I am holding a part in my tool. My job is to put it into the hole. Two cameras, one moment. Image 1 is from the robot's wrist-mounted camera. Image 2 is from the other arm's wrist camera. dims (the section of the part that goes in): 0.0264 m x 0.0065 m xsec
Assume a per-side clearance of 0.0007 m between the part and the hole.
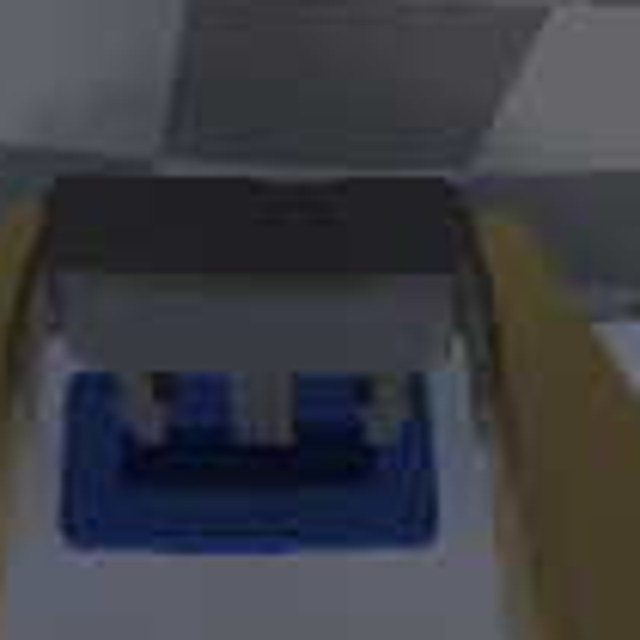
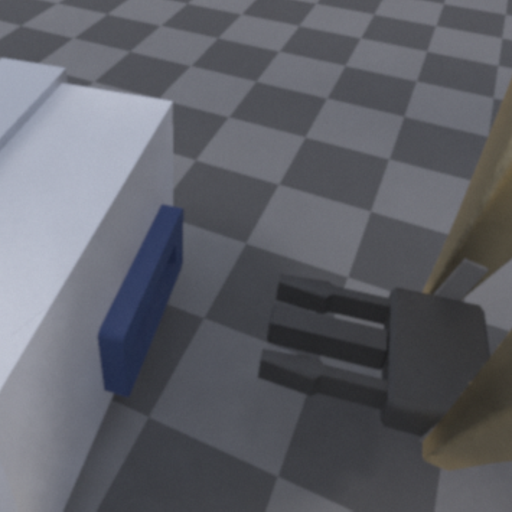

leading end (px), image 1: (265, 413)
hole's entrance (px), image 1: (247, 457)
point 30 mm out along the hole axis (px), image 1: (238, 370)
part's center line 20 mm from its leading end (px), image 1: (260, 342)
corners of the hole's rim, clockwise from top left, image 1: (121, 424), (373, 422), (377, 486), (119, 488)
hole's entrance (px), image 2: (157, 296)
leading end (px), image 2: (269, 322)
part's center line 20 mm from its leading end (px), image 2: (366, 345)
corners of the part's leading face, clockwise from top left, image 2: (280, 272), (277, 292), (257, 378), (260, 358)
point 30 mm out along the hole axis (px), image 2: (288, 328)
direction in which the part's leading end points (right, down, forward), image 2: [-0.96, -0.18, 0.22]
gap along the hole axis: 0.0259 m
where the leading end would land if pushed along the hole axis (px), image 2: (153, 295)
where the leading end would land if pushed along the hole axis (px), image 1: (269, 483)

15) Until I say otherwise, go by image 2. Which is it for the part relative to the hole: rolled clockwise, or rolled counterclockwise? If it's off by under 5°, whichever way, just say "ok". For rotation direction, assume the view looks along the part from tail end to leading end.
ok

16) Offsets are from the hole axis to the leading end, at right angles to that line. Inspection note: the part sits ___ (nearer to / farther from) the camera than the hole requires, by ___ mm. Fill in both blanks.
Nearer to, 4.0 mm

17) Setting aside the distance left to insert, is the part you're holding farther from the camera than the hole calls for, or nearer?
Nearer

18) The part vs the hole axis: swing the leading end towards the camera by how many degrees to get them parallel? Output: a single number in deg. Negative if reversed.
0.0

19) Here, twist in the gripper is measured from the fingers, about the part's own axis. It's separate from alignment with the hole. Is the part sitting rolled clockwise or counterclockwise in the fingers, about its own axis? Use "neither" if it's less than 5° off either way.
neither

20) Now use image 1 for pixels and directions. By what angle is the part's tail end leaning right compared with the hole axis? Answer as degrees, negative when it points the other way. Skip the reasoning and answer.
0.0

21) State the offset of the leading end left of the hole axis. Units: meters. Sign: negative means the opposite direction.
-0.0021
